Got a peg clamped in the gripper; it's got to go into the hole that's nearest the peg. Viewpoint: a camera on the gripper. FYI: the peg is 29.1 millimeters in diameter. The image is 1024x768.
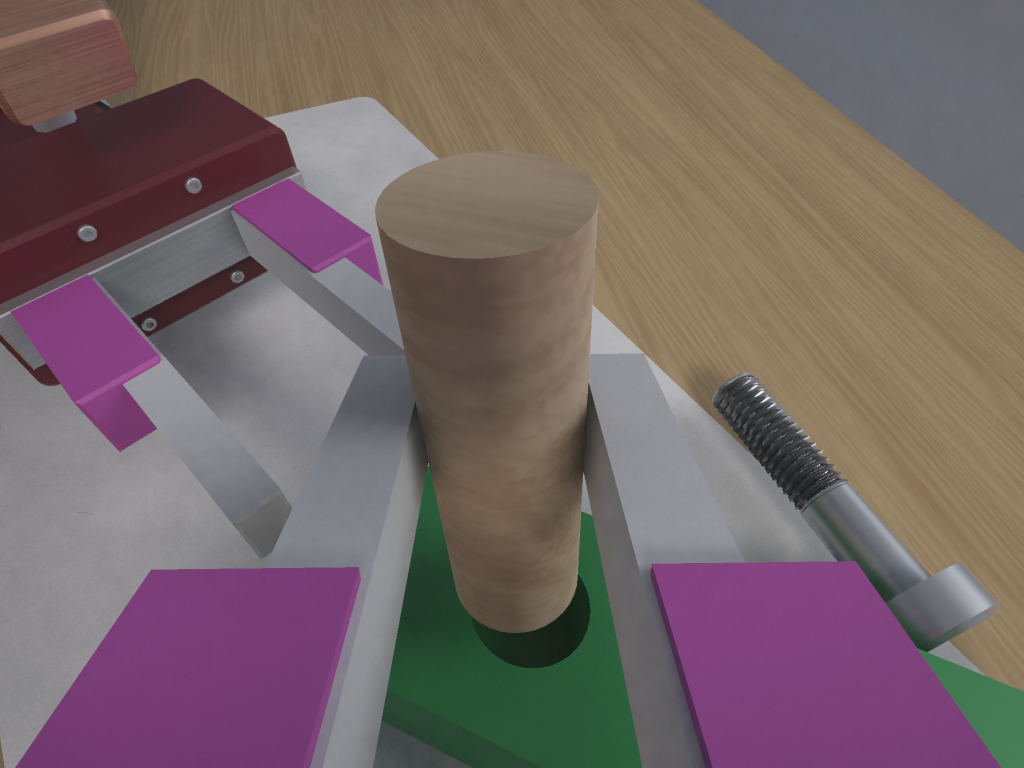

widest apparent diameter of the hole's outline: 123 px
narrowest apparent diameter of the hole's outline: 117 px
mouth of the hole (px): [530, 604]

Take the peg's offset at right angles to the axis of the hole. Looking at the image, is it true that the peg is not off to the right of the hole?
Yes

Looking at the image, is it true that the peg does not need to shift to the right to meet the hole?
No

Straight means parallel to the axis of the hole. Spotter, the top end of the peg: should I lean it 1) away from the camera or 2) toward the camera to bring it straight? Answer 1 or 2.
2

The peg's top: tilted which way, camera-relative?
Away from the camera.
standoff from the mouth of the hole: 15 mm
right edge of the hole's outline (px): [589, 618]

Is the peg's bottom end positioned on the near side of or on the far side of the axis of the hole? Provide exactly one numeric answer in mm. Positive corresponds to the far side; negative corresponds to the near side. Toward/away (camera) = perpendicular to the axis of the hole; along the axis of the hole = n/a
1
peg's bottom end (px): [516, 572]
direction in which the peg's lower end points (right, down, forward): [0.04, 0.72, 0.69]
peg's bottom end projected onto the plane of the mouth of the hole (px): [511, 597]
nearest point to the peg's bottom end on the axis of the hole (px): [536, 580]
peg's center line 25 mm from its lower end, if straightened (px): [524, 523]
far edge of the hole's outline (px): [541, 549]
